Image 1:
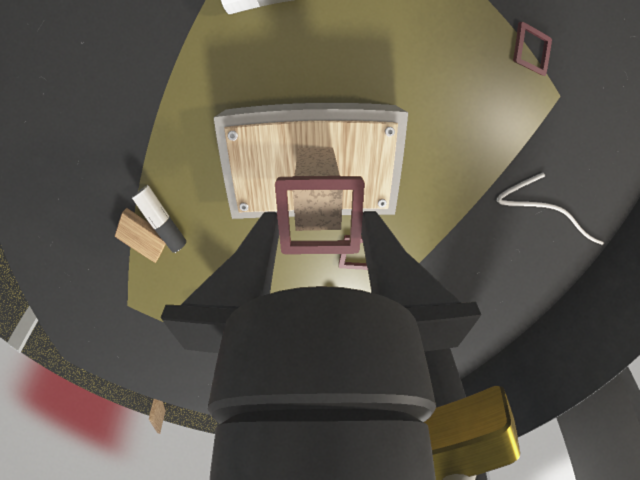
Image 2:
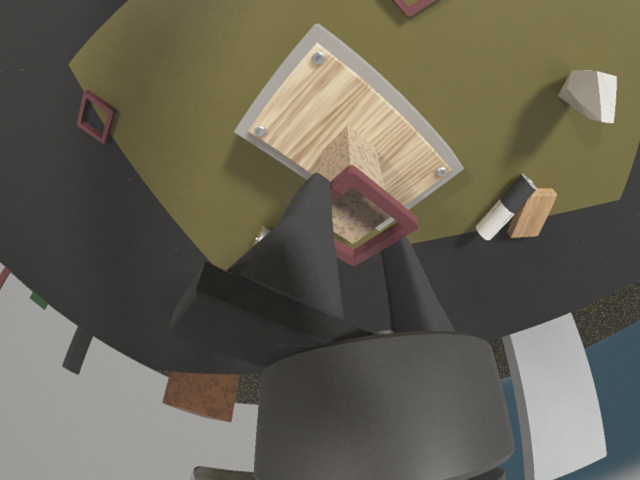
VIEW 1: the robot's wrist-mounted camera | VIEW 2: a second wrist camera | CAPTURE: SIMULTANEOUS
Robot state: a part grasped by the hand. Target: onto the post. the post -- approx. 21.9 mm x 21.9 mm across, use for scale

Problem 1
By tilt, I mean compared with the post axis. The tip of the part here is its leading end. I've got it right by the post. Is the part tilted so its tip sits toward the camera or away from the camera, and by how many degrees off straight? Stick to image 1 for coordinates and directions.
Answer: Tip away from the camera, 4°

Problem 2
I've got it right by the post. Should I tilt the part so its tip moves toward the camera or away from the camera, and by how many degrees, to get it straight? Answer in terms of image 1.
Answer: Tip toward the camera, 4°

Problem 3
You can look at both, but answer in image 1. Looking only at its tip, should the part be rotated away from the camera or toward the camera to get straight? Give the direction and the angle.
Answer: Toward the camera, 4°

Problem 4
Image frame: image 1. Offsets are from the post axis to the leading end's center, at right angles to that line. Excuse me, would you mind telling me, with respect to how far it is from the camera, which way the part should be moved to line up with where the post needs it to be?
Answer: Nearer the camera

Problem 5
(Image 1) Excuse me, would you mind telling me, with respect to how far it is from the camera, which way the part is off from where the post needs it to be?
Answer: Too far from the camera

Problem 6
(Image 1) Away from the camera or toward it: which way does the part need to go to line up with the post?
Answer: toward

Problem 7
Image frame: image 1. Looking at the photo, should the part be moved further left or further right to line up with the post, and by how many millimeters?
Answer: Further left, 0.7 mm
